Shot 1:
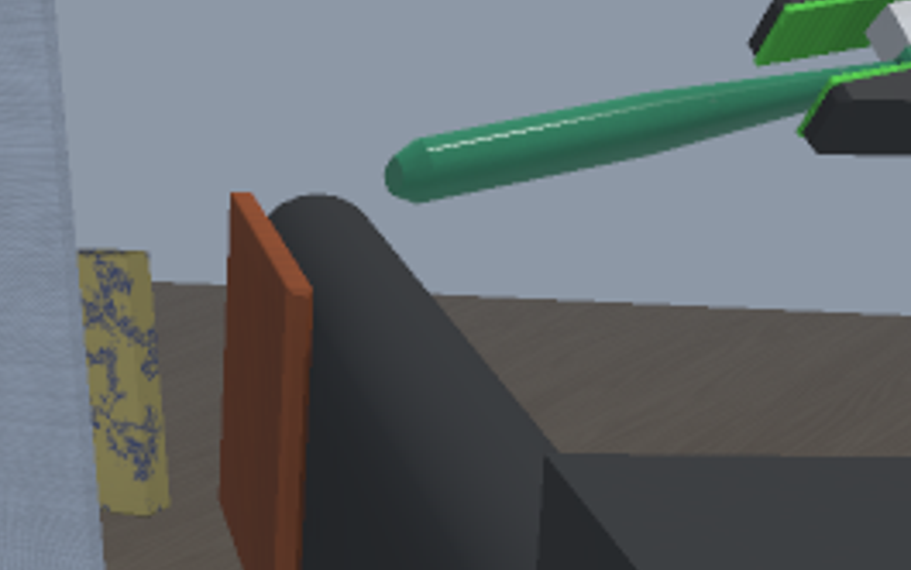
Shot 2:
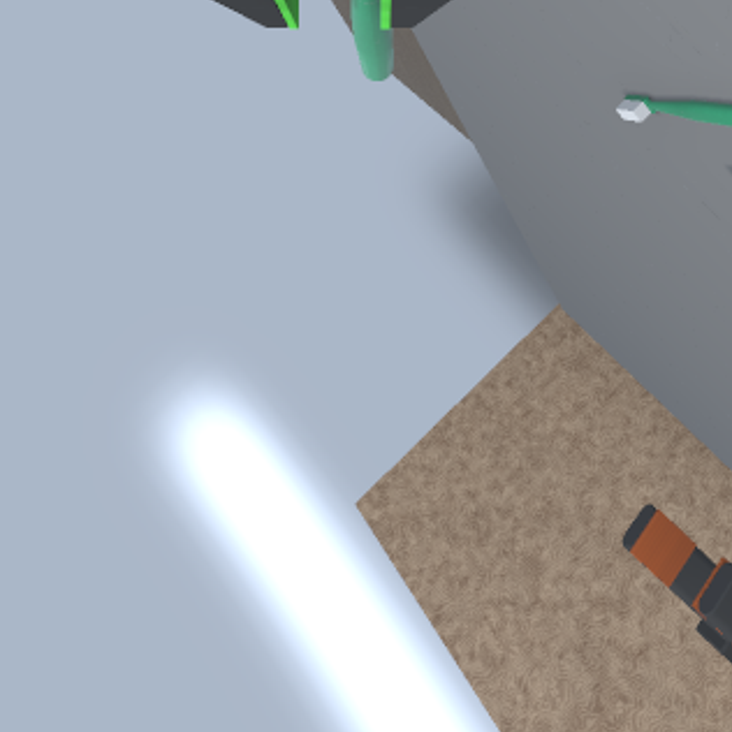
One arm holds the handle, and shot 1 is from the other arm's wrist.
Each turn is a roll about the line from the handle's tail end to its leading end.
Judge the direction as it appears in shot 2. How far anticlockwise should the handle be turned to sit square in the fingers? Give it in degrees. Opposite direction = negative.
-7

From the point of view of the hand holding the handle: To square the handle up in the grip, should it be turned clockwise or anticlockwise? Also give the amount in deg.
Clockwise, 7°

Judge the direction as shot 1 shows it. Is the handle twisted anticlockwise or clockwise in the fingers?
Clockwise

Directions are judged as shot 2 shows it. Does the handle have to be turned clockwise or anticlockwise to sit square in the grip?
Clockwise

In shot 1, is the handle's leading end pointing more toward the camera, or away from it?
Toward
